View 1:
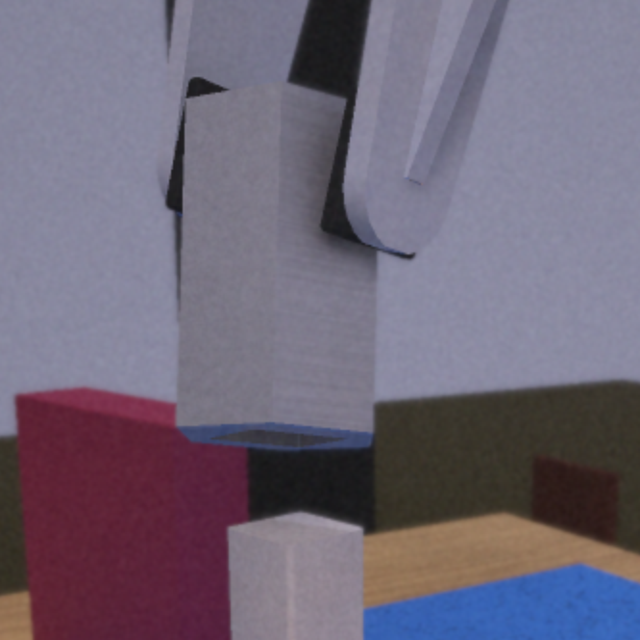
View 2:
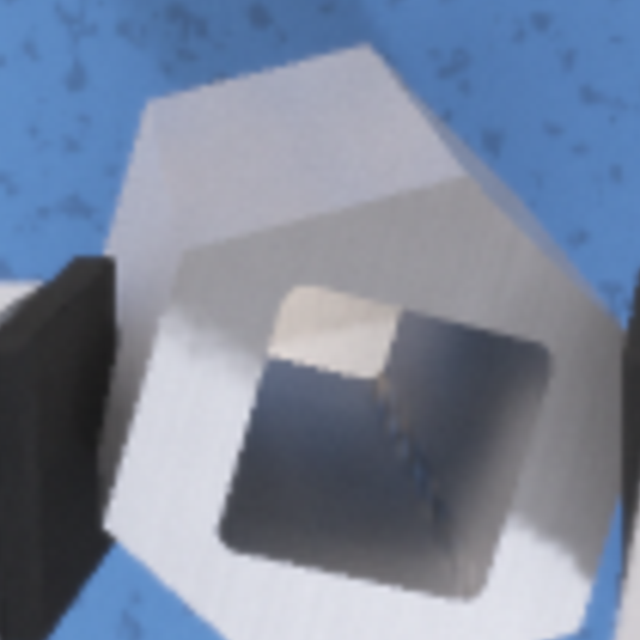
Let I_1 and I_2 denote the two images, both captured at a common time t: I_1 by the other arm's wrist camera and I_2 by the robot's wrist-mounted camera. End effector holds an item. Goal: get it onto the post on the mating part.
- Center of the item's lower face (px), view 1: (277, 438)
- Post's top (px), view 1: (295, 528)
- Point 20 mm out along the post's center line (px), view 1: (292, 370)
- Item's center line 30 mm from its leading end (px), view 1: (284, 197)
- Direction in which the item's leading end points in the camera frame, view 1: [-0.02, 1.00, -0.04]
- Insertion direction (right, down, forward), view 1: [-0.01, 0.97, 0.25]
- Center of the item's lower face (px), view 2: (305, 255)
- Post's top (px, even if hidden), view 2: (321, 297)
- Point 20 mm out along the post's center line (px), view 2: (293, 302)
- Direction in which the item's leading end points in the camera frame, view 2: [-0.22, -0.20, 0.96]
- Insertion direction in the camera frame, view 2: [-0.04, 0.04, 1.00]
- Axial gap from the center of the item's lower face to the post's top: 11.8 mm
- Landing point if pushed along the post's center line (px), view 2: (321, 255)
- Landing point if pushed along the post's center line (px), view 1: (279, 531)
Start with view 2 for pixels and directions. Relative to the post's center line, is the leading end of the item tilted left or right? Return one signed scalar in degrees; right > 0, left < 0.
-10.3
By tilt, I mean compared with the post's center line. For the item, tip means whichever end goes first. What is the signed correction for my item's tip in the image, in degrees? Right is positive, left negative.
10.3°
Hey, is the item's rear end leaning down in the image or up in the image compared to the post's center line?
Down
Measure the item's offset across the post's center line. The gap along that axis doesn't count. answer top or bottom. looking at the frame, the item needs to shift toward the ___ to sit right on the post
bottom
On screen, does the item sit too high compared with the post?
Yes
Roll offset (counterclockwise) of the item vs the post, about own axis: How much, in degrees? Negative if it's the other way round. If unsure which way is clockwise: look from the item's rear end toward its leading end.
-12.2
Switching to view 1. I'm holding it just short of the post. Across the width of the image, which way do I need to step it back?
To the right.
